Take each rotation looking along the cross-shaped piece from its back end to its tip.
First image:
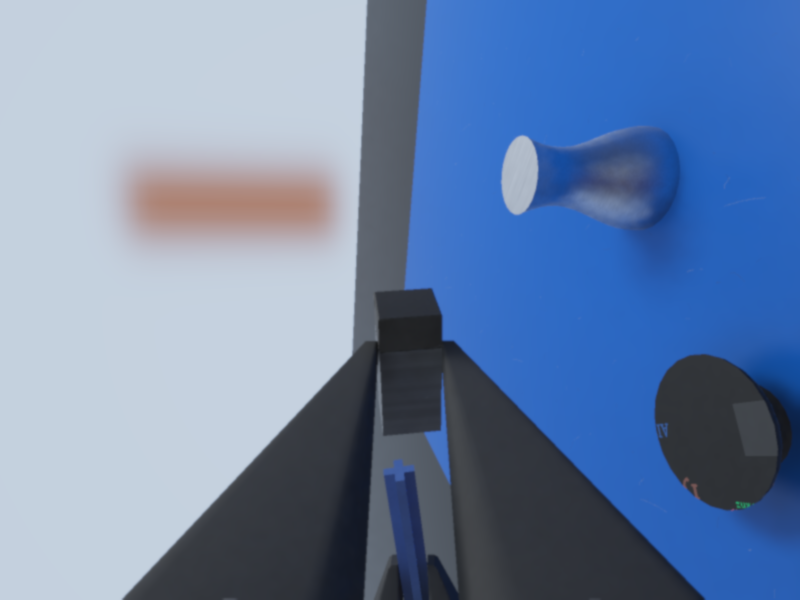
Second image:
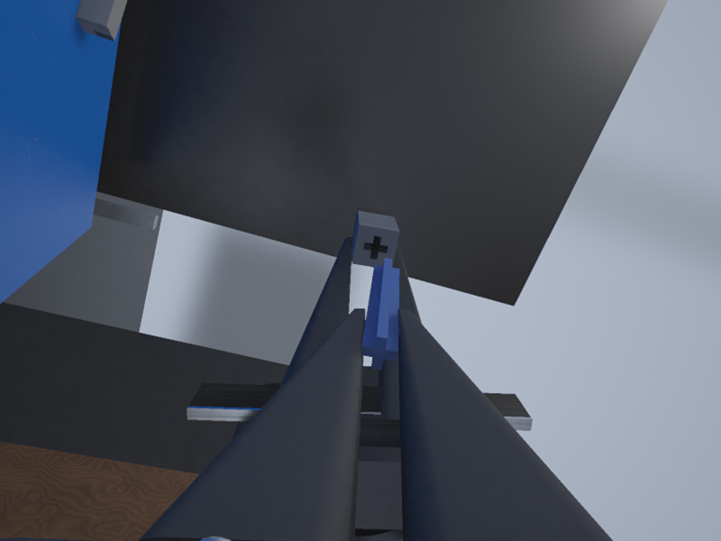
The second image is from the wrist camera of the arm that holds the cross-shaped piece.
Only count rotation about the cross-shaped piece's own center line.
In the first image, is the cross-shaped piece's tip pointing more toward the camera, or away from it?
Toward
